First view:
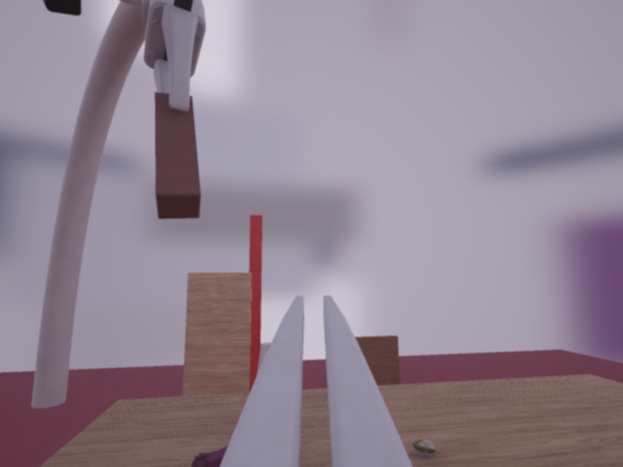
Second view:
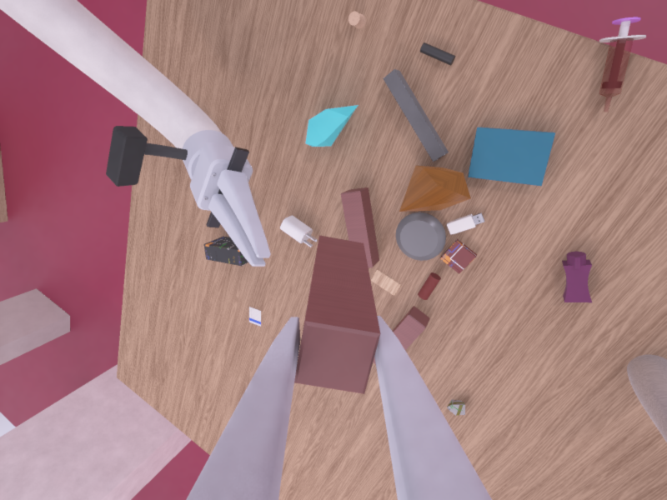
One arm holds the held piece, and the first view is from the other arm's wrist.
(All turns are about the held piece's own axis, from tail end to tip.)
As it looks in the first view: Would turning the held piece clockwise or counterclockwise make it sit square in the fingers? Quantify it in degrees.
Clockwise, 11 degrees
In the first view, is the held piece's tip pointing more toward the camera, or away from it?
Toward
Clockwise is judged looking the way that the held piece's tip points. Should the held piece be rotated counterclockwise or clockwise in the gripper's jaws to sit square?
Counterclockwise
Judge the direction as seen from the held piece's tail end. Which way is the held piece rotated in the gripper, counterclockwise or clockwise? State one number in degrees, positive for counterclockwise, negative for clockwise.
-11
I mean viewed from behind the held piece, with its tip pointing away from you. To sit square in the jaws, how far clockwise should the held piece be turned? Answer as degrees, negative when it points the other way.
-11
